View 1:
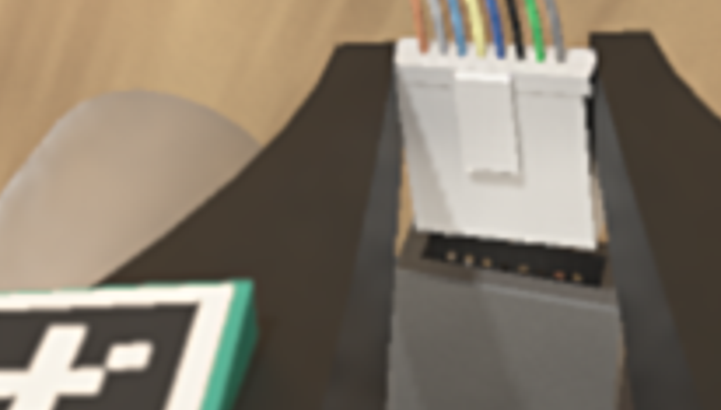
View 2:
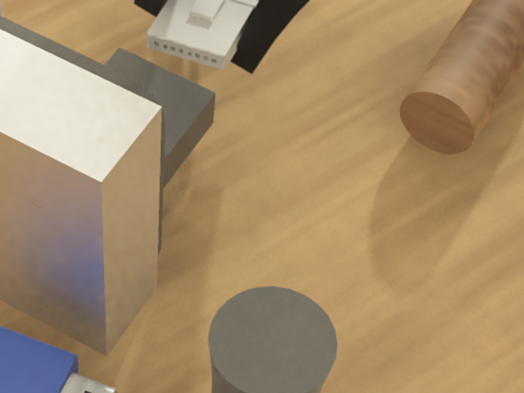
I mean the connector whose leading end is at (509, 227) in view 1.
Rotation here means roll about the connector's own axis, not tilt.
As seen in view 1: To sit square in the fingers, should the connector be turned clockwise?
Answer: No
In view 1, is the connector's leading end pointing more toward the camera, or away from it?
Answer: Away
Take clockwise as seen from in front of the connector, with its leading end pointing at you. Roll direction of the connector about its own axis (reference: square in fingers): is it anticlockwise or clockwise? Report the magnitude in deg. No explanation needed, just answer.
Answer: Anticlockwise, 18 deg
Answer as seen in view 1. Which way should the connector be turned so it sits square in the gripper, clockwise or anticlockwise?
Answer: Anticlockwise
